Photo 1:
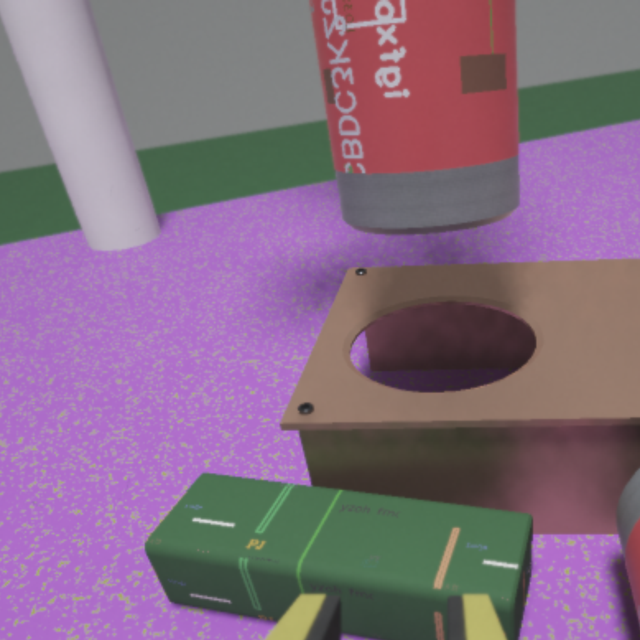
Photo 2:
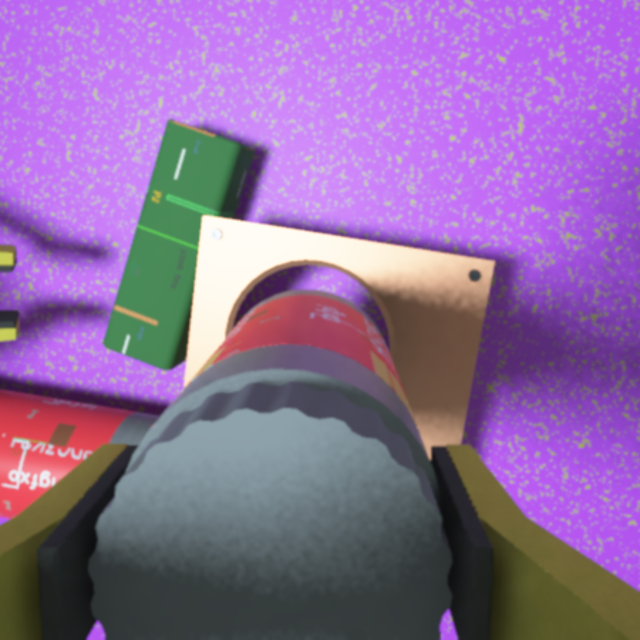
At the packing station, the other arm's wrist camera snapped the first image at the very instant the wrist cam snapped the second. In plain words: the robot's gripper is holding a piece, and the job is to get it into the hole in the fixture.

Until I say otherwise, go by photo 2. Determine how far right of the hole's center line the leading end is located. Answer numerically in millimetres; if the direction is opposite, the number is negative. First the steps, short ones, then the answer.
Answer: Leading end at x=307, y=370, hole at x=308, y=345
Gap along the axis ≈ 33.7 mm
Pushed straight in, it lands at x=325, y=345
Its miss has a component of 16.6 px right
Scale that way ≈ 2.92 px/mm
Offset = 16.6 / 2.92 = 5.7 mm
=> 5.7
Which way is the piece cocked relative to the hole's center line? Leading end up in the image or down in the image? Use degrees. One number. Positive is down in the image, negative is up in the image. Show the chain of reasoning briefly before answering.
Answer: Leading end at x=307, y=370
50 mm back along its center line: x=297, y=429
If it were straight, that would be at x=264, y=430
The difference has a component of 1.6 px up in the image
At about 4.56 px/mm, that's 1.6 / 4.56 = 0.4 mm
Its tail end leans asin(0.4 / 50) = 0° that way
=> 0
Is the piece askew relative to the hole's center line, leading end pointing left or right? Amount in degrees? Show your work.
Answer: Leading end at x=307, y=370
50 mm back along its center line: x=297, y=429
If it were straight, that would be at x=264, y=430
The difference has a component of 32.1 px right
At about 4.66 px/mm, that's 32.1 / 4.66 = 6.9 mm
Its tail end leans asin(6.9 / 50) = 8° that way, so its leading end points left
=> Left, 8°
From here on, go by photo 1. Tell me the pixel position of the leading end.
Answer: x=431, y=216
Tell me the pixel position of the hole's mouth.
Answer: x=442, y=338
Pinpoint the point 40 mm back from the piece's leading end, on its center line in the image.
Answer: x=416, y=42
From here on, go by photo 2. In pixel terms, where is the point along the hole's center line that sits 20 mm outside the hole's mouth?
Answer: x=297, y=359
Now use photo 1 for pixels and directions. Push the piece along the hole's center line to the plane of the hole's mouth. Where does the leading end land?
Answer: x=440, y=329
